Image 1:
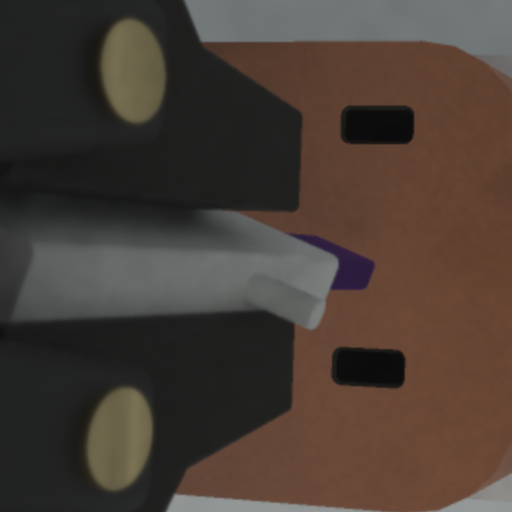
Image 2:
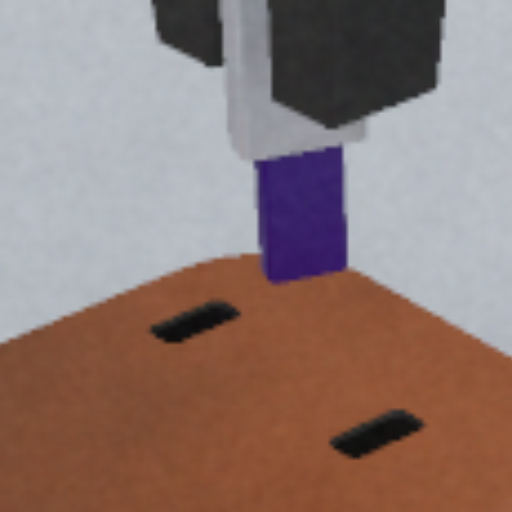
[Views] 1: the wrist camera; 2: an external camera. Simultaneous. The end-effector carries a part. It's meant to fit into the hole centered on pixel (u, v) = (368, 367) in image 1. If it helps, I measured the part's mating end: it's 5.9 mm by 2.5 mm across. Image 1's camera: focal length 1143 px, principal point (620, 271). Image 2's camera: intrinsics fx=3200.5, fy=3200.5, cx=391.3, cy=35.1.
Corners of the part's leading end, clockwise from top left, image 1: (313, 233), (378, 262), (367, 291), (302, 262)
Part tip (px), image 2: (304, 269)
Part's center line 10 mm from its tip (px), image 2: (298, 142)
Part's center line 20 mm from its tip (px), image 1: (195, 257)
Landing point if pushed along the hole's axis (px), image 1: (385, 264)
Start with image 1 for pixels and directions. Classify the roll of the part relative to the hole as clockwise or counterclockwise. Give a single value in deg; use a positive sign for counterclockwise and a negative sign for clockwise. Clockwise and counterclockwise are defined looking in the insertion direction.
-20
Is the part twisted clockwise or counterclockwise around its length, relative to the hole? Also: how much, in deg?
Clockwise, 20°
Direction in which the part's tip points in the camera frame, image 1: [0.20, 0.01, 0.98]
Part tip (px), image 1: (340, 262)
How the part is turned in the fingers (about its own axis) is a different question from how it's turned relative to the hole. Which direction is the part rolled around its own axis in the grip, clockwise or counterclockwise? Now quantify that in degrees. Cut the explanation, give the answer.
Clockwise, 20°
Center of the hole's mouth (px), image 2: (376, 433)
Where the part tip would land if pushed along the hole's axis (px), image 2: (309, 377)
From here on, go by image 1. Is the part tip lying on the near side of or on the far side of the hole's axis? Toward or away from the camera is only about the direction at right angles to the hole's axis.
Near side
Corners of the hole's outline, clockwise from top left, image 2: (330, 442), (398, 409), (423, 424), (354, 457)
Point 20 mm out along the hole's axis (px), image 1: (246, 388)
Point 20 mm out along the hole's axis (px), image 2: (366, 175)
